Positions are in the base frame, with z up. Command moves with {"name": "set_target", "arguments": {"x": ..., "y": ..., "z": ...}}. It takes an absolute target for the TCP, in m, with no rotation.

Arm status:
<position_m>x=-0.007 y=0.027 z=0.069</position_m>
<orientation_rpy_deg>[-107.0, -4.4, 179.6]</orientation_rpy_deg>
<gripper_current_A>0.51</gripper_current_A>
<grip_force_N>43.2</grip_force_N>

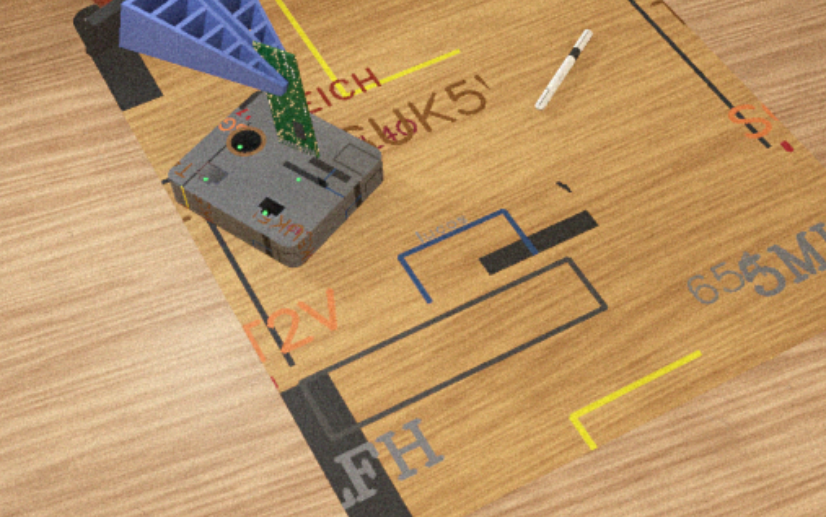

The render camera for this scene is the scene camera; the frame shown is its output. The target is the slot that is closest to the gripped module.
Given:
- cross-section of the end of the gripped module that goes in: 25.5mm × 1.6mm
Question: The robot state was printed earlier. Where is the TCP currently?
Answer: x=-0.007 y=0.027 z=0.069
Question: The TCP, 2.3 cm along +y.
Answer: {"name": "set_target", "arguments": {"x": -0.007, "y": 0.050, "z": 0.069}}
